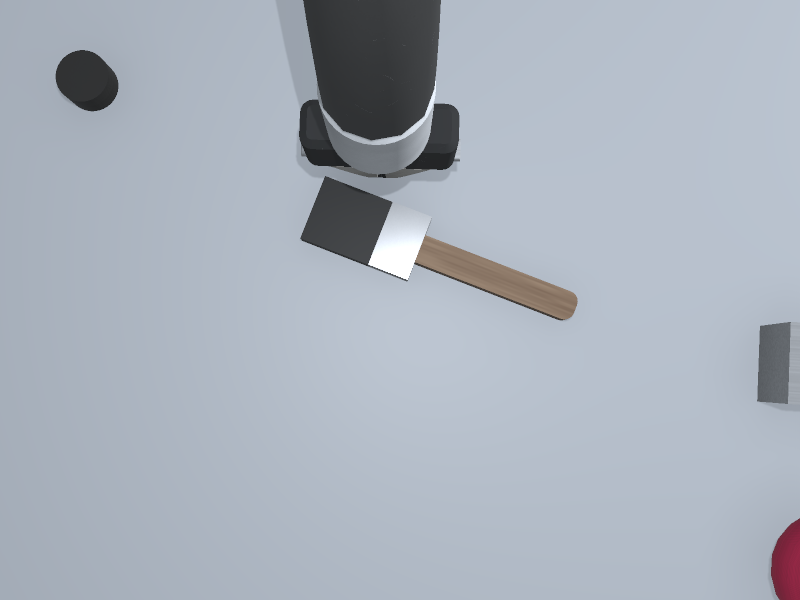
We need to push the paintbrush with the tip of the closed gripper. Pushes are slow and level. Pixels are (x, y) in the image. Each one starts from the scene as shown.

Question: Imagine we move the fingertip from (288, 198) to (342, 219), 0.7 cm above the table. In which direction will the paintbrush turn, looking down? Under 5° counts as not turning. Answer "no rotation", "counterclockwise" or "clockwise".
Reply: no rotation

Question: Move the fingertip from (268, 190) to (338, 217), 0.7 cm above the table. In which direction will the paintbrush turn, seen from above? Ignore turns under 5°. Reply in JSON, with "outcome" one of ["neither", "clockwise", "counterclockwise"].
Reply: {"outcome": "neither"}

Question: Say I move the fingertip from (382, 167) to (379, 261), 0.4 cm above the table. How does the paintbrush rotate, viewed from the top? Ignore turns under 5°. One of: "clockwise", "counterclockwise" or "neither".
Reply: counterclockwise

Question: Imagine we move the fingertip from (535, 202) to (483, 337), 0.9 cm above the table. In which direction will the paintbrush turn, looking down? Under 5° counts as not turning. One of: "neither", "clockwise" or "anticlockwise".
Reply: clockwise

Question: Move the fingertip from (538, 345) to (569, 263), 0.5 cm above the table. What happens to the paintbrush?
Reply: It slides, and turns counterclockwise by about 20° (seen from above).

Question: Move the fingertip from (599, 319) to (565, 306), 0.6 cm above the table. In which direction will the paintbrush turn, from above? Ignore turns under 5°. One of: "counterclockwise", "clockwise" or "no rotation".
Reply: no rotation

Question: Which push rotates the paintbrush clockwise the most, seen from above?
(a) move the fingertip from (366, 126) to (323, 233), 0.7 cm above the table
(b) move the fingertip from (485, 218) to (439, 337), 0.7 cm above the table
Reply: (b)
